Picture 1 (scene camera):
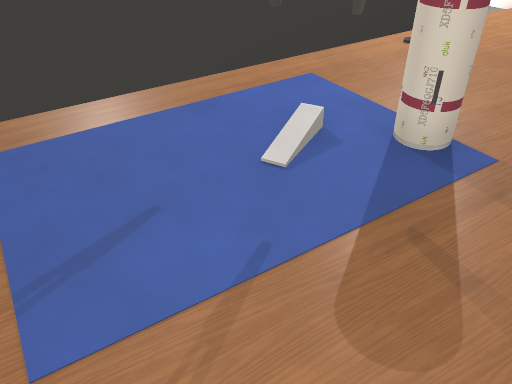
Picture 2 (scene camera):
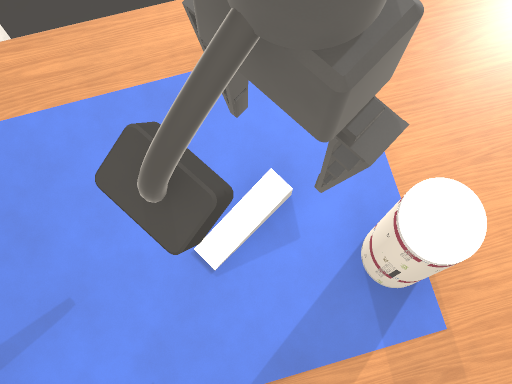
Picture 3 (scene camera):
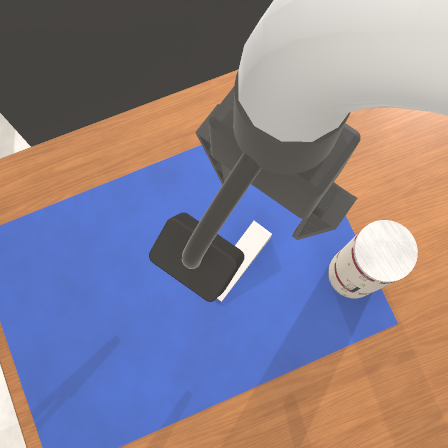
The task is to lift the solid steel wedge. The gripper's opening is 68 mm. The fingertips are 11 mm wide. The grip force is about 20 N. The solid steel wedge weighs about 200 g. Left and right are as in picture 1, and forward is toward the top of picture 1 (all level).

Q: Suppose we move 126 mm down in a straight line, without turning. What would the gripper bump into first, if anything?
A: The table
